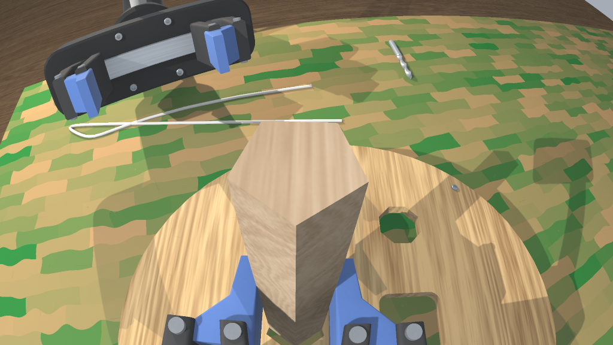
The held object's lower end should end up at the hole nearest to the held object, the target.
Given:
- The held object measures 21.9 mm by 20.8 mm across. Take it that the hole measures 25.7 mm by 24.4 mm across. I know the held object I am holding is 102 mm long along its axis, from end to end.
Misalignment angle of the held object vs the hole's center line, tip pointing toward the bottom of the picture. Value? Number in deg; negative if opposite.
0
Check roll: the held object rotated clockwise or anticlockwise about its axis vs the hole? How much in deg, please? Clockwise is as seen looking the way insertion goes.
0 degrees
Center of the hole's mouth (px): (295, 326)
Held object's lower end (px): (295, 320)
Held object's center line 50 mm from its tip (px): (296, 280)
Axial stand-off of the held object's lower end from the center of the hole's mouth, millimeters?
Unclear when looking along the axis: roughly 1 to 18 mm. A look from the side would settle it.
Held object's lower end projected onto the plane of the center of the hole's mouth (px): (295, 325)
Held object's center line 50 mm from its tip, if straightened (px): (297, 280)
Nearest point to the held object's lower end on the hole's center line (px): (295, 321)
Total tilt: 0 degrees
